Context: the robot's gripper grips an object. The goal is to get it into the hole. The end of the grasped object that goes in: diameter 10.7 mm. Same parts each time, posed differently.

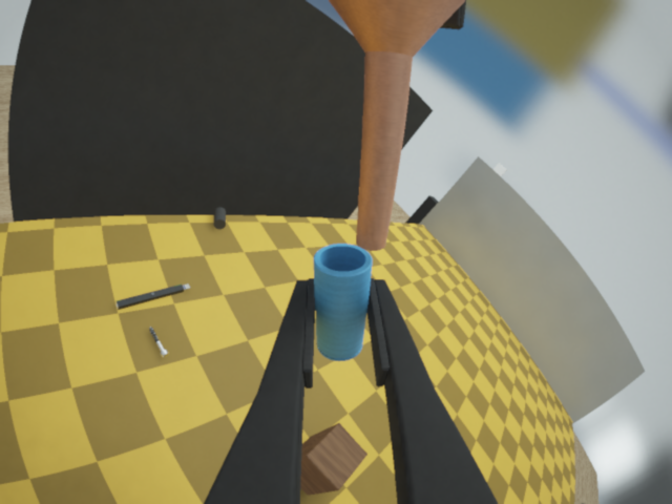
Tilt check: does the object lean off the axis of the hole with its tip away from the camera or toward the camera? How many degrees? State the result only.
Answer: Away, 1 degree
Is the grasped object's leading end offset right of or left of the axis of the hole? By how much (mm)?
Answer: Right, 8 mm
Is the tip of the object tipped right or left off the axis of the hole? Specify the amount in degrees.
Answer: Left, 2 degrees
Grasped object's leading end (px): (370, 242)

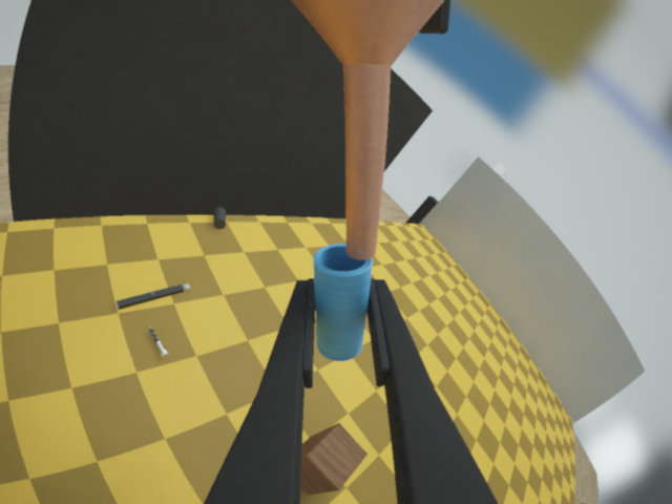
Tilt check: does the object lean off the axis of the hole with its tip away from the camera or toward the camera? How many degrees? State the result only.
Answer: 0 degrees
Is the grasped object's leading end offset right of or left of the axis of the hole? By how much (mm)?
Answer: Right, 5 mm
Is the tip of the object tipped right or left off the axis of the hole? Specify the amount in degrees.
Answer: Right, 1 degree
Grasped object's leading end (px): (361, 251)

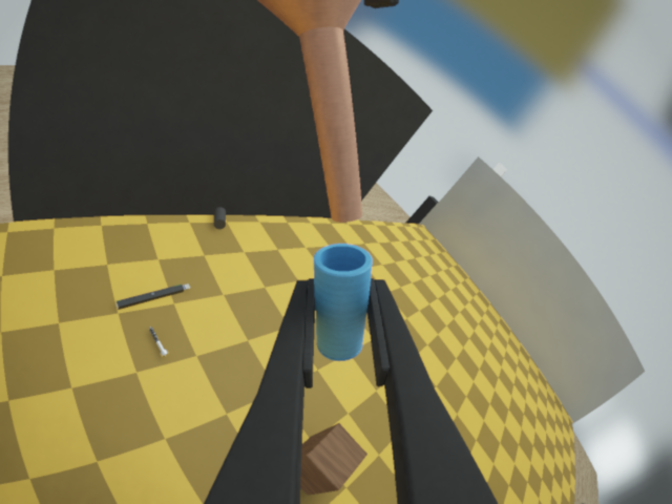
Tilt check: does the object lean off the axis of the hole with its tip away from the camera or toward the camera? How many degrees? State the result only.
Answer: Toward, 4 degrees
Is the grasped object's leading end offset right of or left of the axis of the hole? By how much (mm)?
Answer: Right, 1 mm
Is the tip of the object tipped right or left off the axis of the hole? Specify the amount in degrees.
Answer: Right, 8 degrees
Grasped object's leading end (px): (346, 216)

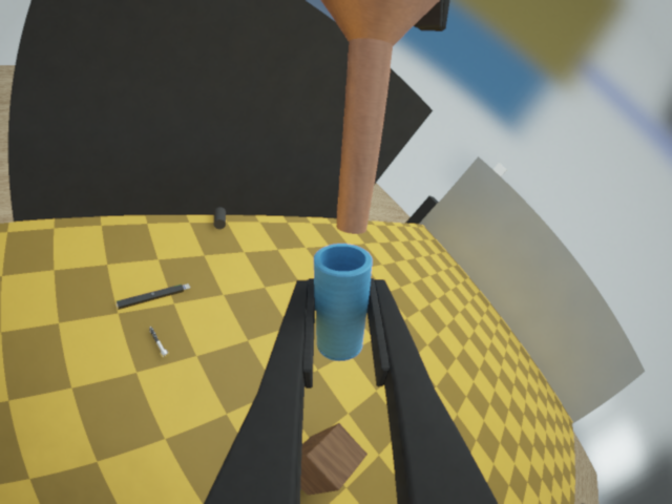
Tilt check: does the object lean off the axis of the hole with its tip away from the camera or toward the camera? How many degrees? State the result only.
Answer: Toward, 5 degrees
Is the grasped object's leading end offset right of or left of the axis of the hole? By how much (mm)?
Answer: Right, 2 mm
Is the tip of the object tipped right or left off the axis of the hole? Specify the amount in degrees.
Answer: Left, 4 degrees
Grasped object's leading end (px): (351, 227)

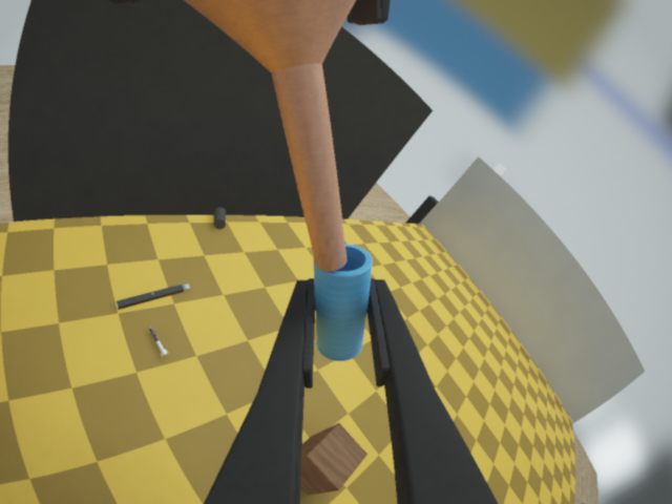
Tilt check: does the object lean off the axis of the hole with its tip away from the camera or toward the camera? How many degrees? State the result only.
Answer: Away, 1 degree
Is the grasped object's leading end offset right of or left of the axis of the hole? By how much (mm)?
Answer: Left, 3 mm
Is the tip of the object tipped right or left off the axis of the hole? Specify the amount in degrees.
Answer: Right, 8 degrees
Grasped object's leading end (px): (331, 261)

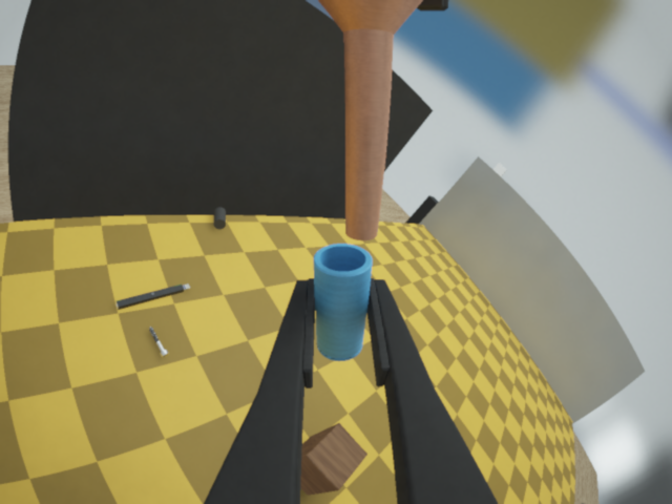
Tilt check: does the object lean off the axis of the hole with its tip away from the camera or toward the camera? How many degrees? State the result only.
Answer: 0 degrees
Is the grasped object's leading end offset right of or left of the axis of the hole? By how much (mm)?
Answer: Right, 5 mm
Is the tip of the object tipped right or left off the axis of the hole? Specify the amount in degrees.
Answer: 0 degrees
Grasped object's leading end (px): (361, 232)

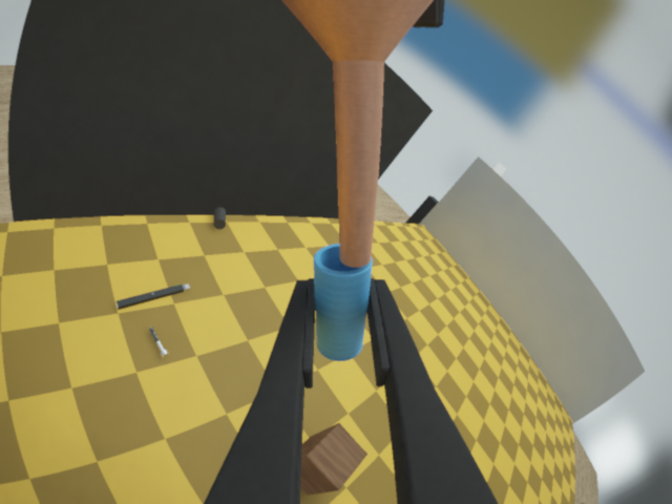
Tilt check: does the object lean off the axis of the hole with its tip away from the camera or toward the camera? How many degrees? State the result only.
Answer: Away, 2 degrees
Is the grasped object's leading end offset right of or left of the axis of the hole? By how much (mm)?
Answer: Right, 3 mm
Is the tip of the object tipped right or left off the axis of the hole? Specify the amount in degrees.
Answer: Right, 1 degree
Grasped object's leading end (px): (355, 258)

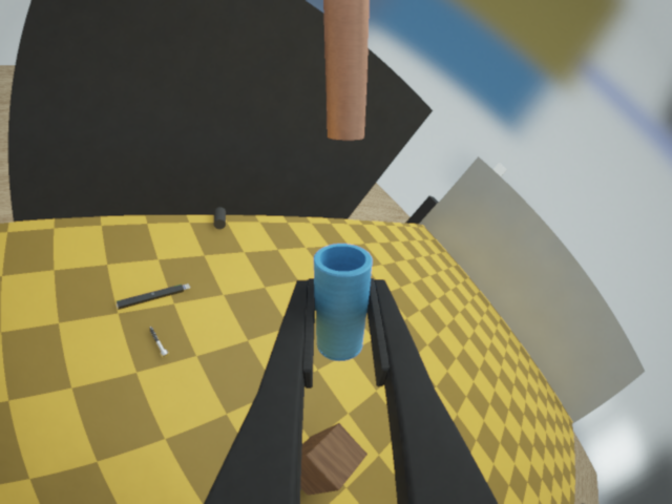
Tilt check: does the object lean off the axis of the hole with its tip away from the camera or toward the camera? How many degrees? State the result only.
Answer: 0 degrees
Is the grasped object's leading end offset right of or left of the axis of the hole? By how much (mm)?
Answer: 0 mm
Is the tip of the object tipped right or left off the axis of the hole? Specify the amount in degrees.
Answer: 0 degrees
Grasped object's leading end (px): (345, 136)
